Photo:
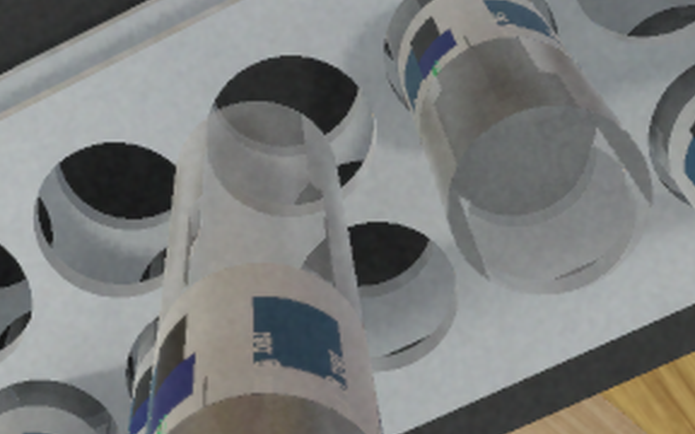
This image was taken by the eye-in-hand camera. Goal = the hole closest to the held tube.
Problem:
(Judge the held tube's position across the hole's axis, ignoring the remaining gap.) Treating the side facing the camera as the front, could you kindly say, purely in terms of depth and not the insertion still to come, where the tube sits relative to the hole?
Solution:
In front of it
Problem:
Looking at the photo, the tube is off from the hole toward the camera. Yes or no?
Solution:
Yes
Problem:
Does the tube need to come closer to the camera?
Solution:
No.
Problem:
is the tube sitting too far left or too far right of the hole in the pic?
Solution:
too far left
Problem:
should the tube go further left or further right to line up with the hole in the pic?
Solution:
further right
